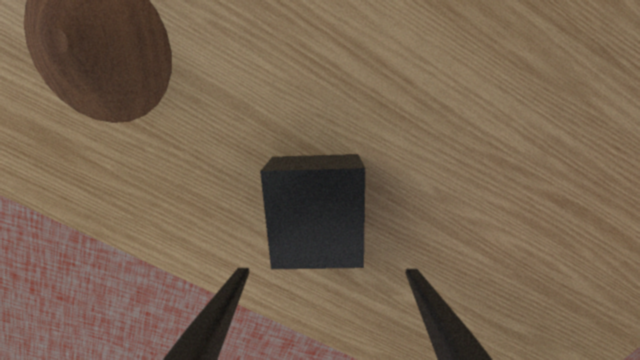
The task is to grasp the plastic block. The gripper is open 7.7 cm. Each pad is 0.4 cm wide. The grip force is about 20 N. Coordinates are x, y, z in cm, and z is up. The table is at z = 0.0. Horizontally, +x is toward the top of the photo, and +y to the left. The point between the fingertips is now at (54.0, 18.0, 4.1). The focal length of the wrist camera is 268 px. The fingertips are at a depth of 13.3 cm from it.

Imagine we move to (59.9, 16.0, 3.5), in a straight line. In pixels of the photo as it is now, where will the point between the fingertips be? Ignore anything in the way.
(373, 152)

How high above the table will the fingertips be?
3.5 cm

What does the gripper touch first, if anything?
Nothing
